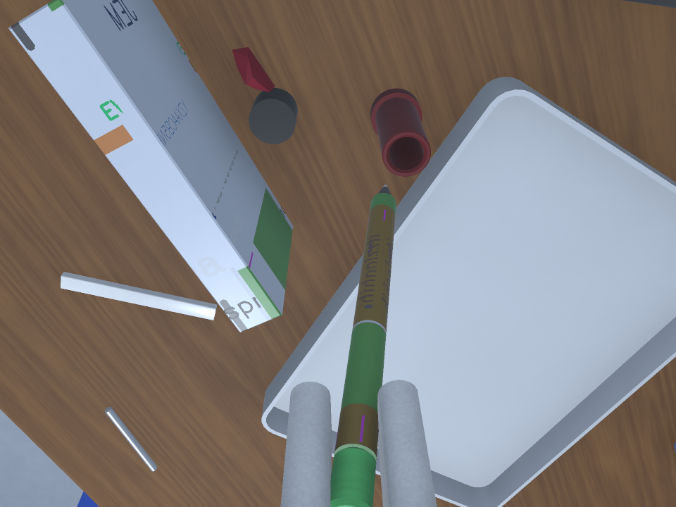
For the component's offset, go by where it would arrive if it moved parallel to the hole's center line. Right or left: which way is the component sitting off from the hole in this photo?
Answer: left

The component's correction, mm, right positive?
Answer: 10 mm

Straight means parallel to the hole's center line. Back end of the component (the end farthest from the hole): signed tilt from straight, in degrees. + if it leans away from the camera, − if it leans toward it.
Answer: 2°

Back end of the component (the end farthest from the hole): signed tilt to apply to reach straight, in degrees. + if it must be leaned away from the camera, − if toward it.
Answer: -2°

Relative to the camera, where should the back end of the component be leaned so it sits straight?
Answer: Toward the camera

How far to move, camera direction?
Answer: 6 mm toward the camera.

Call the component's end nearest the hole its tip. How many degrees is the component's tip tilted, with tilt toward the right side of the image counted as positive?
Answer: 8°
